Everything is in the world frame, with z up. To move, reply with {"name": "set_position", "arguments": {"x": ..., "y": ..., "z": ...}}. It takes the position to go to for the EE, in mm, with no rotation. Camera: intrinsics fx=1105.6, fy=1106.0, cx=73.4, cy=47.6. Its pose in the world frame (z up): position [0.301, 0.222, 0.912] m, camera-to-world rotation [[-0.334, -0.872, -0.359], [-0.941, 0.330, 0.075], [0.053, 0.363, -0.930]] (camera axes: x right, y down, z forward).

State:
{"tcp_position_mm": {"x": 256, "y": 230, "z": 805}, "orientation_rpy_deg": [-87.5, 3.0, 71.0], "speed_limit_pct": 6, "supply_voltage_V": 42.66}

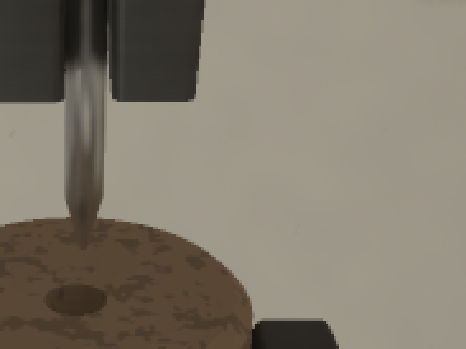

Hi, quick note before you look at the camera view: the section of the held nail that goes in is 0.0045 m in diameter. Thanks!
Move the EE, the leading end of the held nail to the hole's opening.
{"name": "set_position", "arguments": {"x": 256, "y": 231, "z": 814}}

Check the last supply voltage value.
42.66 V
